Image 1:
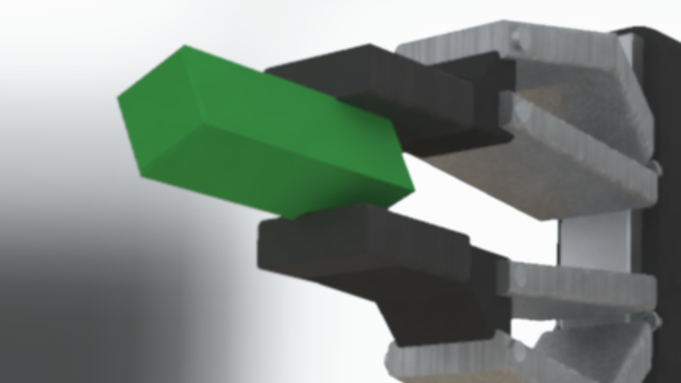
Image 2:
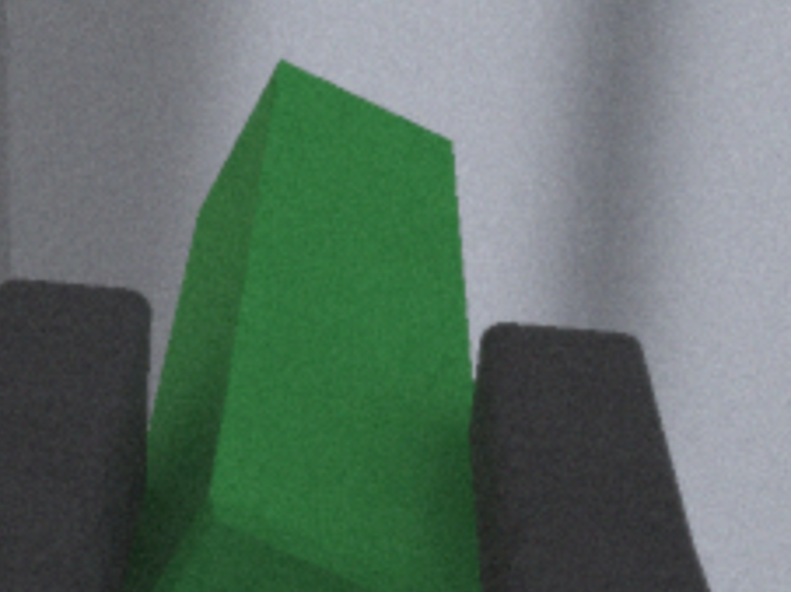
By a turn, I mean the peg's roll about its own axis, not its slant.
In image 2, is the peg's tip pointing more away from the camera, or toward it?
Away

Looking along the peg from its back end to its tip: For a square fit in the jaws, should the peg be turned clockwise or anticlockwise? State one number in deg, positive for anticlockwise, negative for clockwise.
22.7

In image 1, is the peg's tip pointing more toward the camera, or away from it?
Toward
